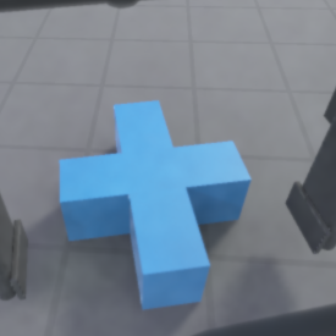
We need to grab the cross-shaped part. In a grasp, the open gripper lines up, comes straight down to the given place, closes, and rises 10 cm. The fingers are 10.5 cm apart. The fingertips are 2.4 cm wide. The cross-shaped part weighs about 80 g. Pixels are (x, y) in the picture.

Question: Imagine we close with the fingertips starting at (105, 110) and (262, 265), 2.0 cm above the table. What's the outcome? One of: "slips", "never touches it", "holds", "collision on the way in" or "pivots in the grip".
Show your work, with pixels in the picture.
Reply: Way in: clear.
The fingers overlap it by 0.8 cm from their tips.
Width at the pads: 6.9 cm
Once gripped, the pads press on it about 15° from head-on.
Weight: about 80 g
Center of mass: (151, 190), 1.2 cm horizontally from the middle of where it's gripped
The pads can hold that.
Answer: holds
